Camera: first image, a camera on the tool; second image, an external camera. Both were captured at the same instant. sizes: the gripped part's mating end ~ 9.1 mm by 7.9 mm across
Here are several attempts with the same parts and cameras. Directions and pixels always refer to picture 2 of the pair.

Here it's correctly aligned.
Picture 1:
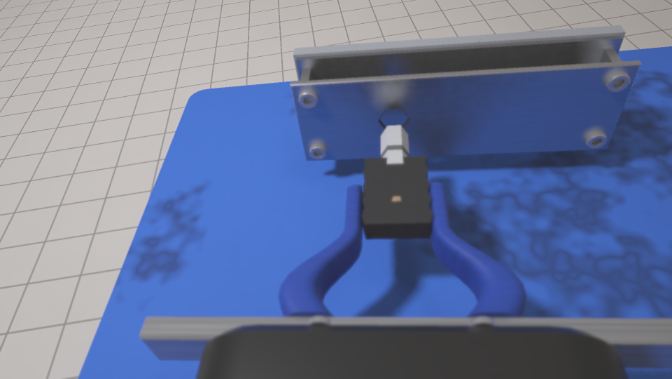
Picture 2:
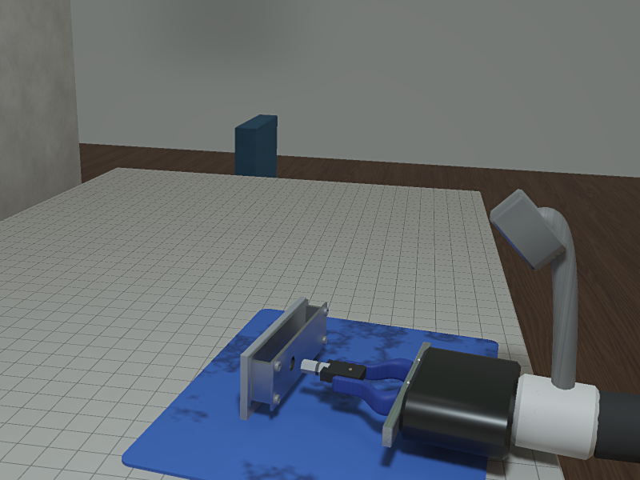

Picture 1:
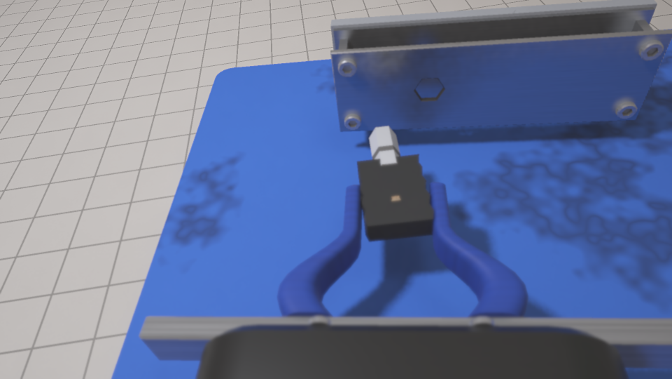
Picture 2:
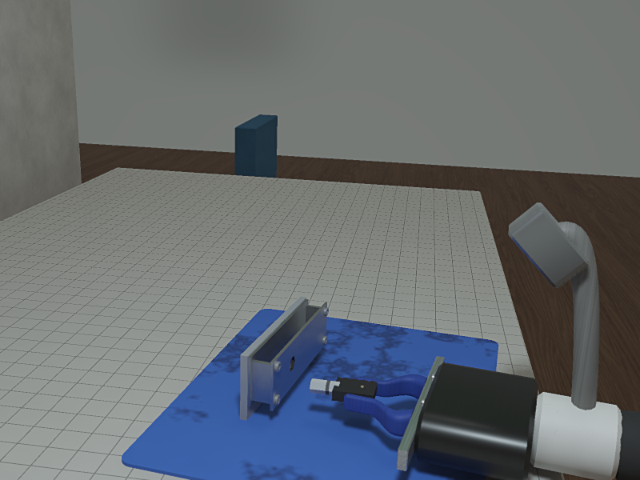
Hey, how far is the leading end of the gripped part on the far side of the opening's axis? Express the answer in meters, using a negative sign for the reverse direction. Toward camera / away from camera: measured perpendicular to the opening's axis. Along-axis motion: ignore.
-0.013
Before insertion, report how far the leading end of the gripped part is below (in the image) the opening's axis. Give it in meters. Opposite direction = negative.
0.012
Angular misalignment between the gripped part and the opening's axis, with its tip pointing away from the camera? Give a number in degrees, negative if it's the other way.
-5.6
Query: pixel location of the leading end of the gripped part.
[311, 385]
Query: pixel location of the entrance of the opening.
[292, 363]
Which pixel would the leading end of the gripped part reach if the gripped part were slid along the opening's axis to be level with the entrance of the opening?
[282, 380]
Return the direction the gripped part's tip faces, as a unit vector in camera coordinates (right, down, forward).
[-0.98, -0.08, 0.19]
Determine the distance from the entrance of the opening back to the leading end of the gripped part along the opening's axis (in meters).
0.020

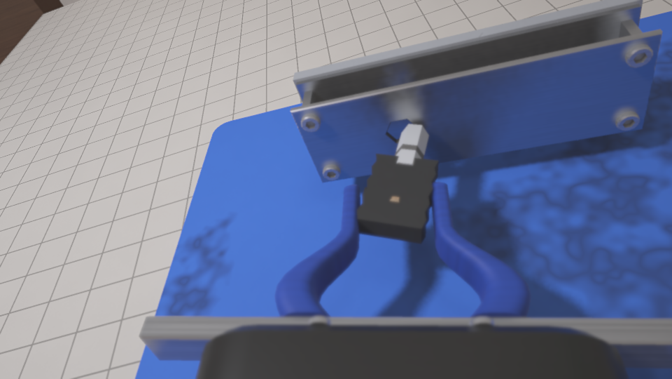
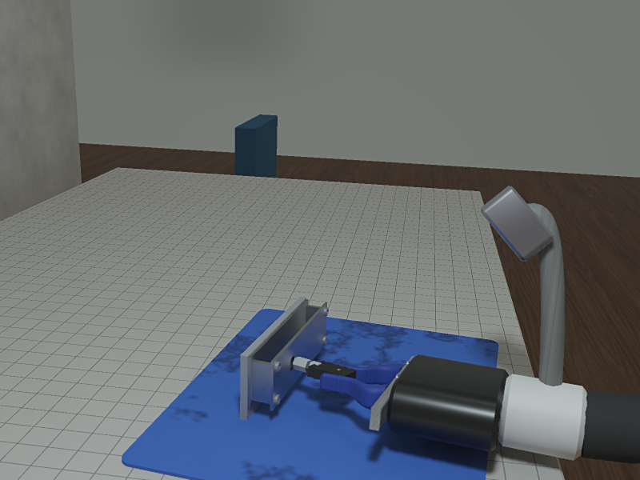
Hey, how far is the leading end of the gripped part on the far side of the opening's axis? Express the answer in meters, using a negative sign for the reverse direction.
0.004
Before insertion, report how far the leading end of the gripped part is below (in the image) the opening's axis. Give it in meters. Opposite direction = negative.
-0.001
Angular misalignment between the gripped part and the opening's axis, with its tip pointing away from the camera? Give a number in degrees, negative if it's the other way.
11.8
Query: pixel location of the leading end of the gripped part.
[295, 362]
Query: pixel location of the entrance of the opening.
[292, 363]
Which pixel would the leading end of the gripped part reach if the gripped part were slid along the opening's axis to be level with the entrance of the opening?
[294, 362]
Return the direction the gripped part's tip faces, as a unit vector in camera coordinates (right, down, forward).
[-0.85, -0.16, 0.50]
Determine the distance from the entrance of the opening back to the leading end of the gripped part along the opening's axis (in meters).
0.001

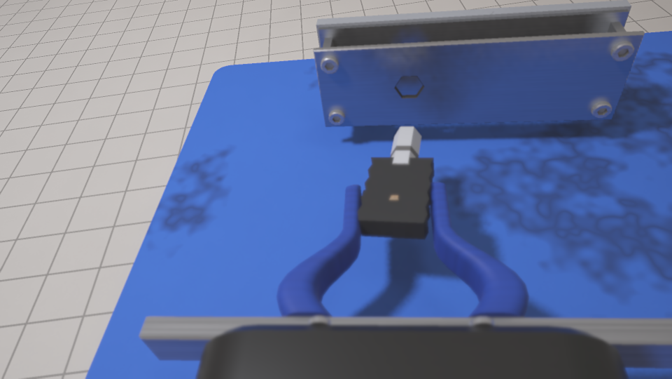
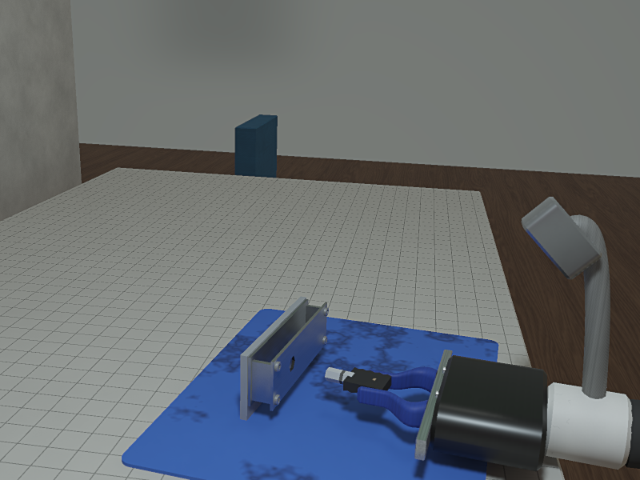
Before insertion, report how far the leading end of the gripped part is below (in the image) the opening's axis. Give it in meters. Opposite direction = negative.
0.002
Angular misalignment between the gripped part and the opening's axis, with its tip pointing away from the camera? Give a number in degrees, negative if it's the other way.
6.3
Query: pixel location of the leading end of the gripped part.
[327, 373]
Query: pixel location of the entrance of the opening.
[292, 363]
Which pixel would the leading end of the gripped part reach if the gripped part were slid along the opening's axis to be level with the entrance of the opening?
[291, 367]
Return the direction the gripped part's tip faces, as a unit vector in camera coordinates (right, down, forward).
[-0.91, -0.13, 0.40]
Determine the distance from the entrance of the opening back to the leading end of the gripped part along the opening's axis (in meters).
0.026

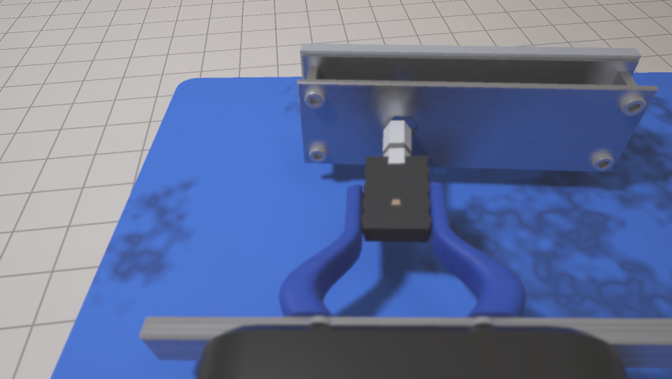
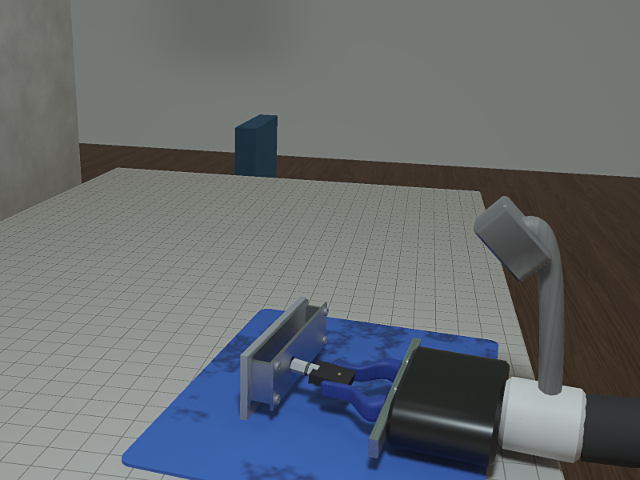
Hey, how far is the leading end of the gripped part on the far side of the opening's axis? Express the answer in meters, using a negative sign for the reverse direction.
-0.001
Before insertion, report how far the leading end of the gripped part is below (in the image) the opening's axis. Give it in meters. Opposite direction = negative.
0.001
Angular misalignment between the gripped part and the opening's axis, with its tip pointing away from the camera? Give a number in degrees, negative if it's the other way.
-1.4
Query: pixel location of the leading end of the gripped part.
[292, 364]
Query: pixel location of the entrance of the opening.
[292, 363]
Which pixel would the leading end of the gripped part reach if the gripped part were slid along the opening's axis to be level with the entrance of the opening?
[291, 364]
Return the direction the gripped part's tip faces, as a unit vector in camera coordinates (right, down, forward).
[-0.93, -0.23, 0.29]
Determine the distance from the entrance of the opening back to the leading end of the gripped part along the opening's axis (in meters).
0.001

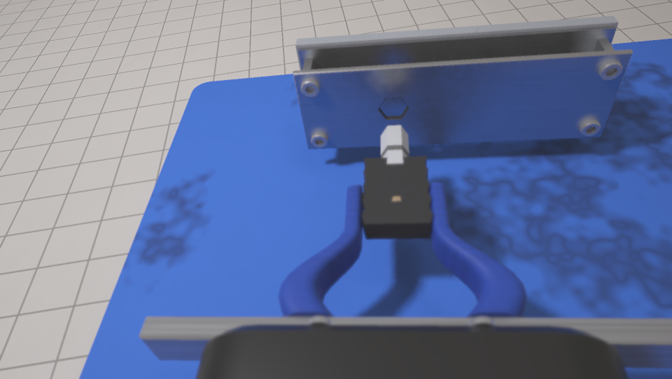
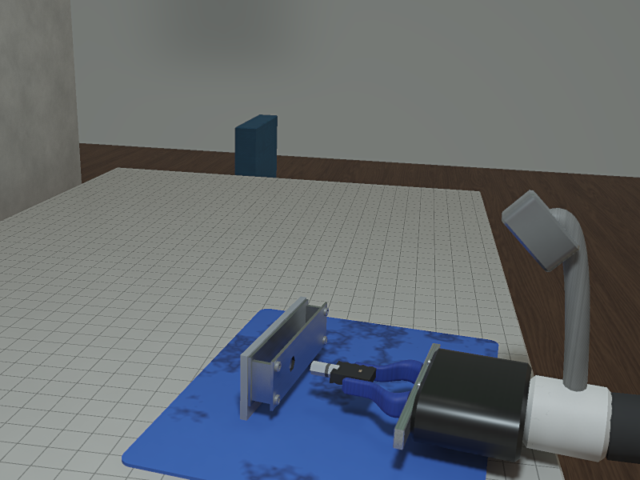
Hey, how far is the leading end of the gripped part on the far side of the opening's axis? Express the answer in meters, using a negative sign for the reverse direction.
0.000
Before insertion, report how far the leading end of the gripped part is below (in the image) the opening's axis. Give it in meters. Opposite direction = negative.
0.000
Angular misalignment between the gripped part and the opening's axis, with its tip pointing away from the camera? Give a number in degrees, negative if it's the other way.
0.0
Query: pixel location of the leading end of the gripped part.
[312, 367]
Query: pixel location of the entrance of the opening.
[292, 363]
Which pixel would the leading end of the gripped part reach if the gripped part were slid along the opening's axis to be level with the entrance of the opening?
[292, 363]
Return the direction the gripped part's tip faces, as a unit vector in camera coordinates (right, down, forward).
[-0.95, -0.12, 0.30]
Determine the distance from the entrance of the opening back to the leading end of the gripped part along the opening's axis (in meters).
0.014
